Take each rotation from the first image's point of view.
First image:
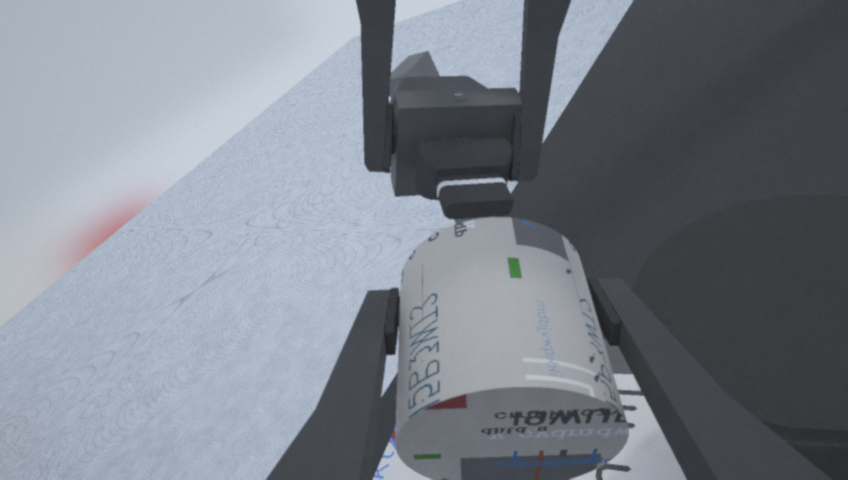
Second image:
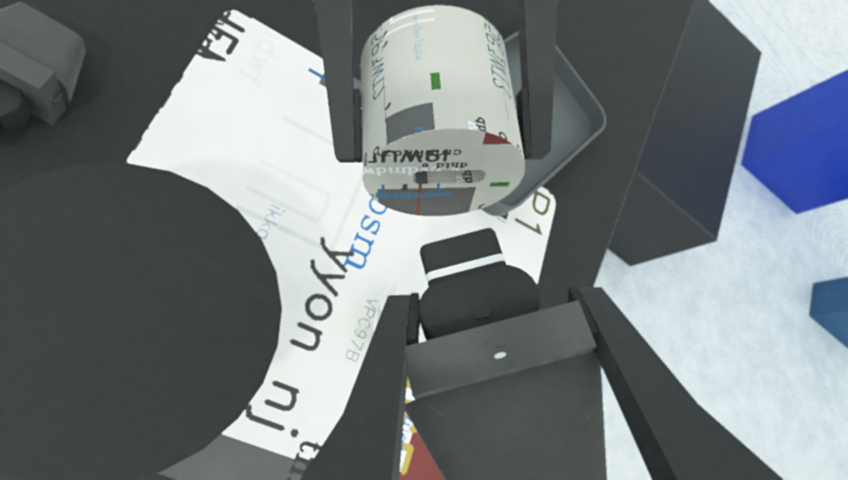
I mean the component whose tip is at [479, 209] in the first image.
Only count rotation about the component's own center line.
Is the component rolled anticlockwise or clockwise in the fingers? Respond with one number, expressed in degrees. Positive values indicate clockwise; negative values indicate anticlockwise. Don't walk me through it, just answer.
0.9
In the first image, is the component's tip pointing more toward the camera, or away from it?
toward
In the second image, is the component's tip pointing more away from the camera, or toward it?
away
